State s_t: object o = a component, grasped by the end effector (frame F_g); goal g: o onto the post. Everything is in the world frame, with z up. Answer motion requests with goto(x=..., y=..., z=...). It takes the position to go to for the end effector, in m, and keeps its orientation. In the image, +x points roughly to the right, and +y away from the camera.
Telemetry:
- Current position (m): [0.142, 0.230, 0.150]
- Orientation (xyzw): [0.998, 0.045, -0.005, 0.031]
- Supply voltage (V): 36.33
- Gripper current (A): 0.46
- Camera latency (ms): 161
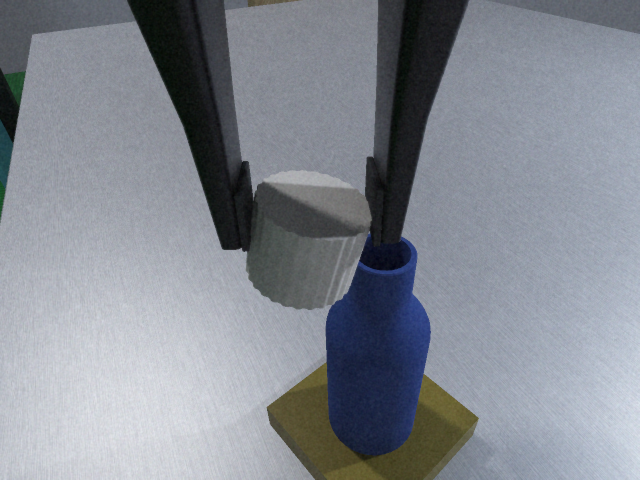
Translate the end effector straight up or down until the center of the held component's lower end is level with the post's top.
goto(x=0.142, y=0.230, z=0.132)
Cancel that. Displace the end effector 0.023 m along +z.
goto(x=0.142, y=0.230, z=0.173)
